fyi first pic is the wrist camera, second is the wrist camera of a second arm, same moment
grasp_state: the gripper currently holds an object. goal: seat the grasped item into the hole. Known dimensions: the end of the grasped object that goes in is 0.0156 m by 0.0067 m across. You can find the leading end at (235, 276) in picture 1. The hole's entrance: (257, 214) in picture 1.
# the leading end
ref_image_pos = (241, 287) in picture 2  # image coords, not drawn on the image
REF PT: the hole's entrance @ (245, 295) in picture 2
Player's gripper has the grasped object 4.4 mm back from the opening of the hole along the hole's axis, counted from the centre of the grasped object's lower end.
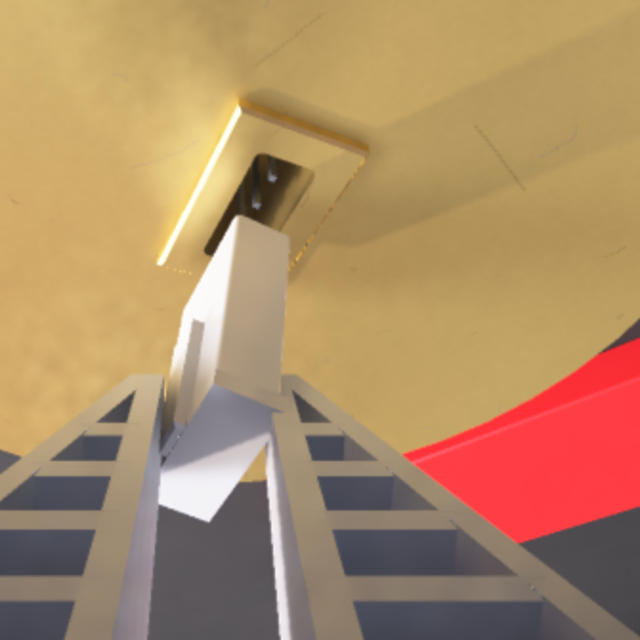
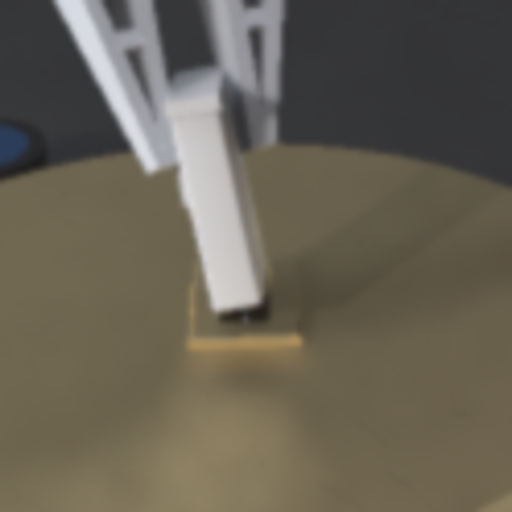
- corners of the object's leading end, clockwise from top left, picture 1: (237, 211), (292, 236), (232, 333), (182, 312)
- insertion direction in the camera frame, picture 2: [0.01, 0.95, 0.31]
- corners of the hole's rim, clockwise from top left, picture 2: (221, 270), (270, 268), (270, 321), (218, 323)

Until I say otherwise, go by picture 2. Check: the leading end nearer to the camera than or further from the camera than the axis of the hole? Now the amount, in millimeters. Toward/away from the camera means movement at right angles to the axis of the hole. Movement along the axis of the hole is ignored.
nearer, 6.0 mm

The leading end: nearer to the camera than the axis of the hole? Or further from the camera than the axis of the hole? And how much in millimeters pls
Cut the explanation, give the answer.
nearer, 6.0 mm

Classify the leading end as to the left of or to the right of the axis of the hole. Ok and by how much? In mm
left, 0.4 mm
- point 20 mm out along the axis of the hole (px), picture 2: (237, 166)
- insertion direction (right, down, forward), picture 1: [0.00, -0.82, 0.57]
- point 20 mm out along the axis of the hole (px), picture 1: (262, 348)

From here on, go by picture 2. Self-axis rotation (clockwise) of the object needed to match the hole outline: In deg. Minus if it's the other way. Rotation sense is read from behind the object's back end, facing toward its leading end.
-1
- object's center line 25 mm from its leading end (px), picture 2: (202, 115)
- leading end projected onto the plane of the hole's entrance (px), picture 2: (243, 315)

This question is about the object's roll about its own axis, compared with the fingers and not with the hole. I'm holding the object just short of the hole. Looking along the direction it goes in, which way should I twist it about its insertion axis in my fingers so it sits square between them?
Counterclockwise

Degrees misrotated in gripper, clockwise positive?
+24°

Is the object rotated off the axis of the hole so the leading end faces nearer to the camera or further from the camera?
nearer

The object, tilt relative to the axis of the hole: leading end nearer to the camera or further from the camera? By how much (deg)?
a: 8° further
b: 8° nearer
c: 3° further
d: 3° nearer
b
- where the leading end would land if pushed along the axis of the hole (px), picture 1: (234, 249)

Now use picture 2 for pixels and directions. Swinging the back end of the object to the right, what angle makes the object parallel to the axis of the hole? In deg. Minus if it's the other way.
9
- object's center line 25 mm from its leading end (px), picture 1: (215, 424)

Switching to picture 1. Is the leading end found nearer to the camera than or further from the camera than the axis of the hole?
further

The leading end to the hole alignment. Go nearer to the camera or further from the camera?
nearer

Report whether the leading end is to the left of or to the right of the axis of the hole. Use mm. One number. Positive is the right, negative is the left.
-2.7
